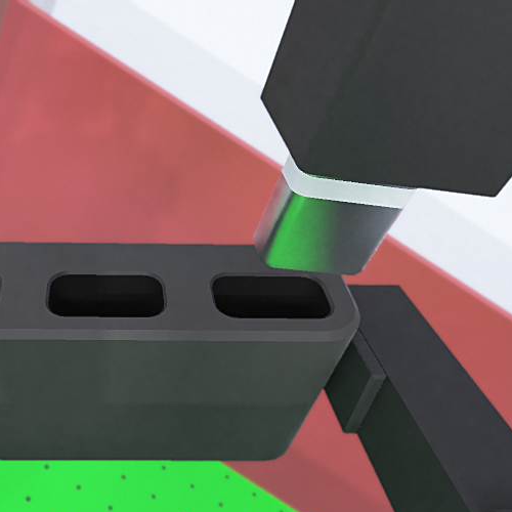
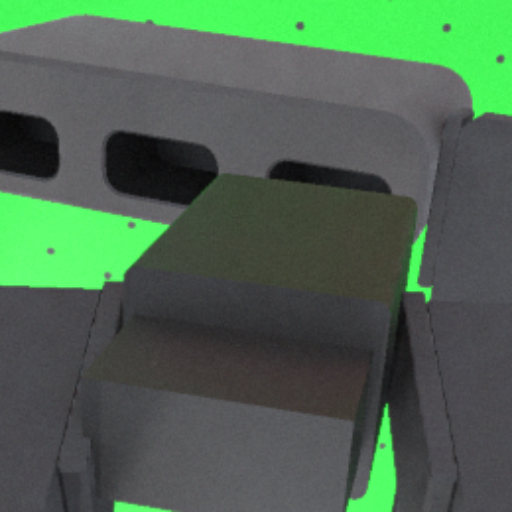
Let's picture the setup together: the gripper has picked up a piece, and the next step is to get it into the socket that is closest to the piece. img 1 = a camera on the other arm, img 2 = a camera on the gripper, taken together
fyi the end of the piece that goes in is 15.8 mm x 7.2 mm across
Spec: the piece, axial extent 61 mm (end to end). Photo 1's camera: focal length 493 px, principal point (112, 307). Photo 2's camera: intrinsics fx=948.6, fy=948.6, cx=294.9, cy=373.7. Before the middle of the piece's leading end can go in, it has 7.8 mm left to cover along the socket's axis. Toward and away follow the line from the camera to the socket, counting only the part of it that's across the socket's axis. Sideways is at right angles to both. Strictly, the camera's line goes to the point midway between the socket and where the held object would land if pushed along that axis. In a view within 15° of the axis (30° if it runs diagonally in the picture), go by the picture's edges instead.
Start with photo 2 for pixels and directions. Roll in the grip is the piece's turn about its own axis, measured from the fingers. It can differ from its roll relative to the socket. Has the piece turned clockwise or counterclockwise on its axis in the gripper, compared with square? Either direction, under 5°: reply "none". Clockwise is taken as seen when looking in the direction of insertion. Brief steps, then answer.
Across its tip, its midline runs from (277, 213) to (388, 228)
Square in the fingers, that would run from (277, 215) to (388, 226)
So it's rolled about 2° clockwise
Final answer: none
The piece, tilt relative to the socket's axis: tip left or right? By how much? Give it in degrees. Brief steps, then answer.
Tip at (332, 221)
50 mm back along its center line: (245, 394)
If it were straight, that would be at (176, 390)
The difference has a component of 67.5 px right
At about 10.57 px/mm, that's 67.5 / 10.57 = 6.4 mm
Its back end leans asin(6.4 / 50) = 7° that way, so its tip points left
Final answer: Left, 7°
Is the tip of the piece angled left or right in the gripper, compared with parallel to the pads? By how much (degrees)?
Right, 12°
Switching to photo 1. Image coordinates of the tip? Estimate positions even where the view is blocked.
(305, 256)
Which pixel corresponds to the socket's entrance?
(271, 294)
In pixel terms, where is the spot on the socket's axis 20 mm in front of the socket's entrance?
(310, 184)
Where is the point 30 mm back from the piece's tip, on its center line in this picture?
(426, 34)
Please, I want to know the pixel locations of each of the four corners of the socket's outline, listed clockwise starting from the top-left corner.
(210, 273), (318, 274), (336, 316), (218, 316)
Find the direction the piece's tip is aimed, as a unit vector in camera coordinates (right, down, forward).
[-0.14, 0.70, 0.70]
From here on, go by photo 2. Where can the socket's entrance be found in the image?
(326, 201)
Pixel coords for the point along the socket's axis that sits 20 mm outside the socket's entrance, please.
(280, 247)
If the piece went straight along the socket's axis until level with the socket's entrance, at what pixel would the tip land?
(347, 204)
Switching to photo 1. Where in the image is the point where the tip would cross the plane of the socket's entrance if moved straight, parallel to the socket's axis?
(290, 294)
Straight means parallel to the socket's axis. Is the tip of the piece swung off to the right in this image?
No.
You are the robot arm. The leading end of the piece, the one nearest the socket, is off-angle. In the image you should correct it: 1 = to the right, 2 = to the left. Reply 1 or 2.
1
